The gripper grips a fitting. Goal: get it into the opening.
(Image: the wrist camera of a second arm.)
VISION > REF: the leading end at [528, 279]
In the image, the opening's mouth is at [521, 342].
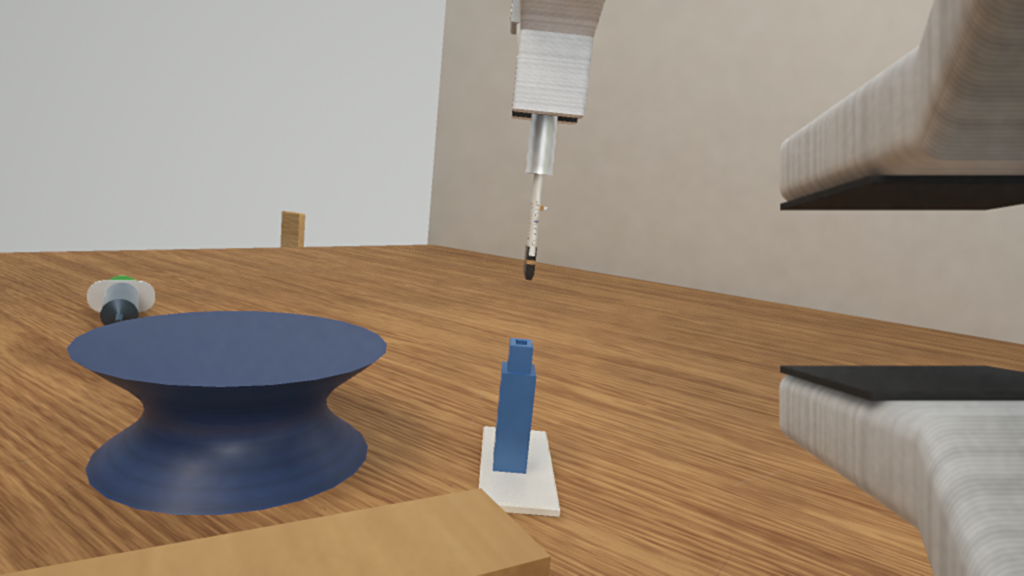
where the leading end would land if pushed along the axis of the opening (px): [521, 343]

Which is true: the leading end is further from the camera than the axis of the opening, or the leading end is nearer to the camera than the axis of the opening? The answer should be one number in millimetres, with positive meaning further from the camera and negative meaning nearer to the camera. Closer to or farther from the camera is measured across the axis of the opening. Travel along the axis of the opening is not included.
-1.6
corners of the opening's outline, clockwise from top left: [515, 339], [526, 340], [527, 345], [516, 344]
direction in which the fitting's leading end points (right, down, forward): [-0.10, 0.98, 0.15]
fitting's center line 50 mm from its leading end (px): [542, 137]

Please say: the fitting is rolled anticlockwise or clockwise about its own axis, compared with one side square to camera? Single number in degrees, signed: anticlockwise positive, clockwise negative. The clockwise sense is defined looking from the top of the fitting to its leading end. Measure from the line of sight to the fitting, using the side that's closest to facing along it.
9

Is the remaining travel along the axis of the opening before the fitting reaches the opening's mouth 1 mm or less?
no
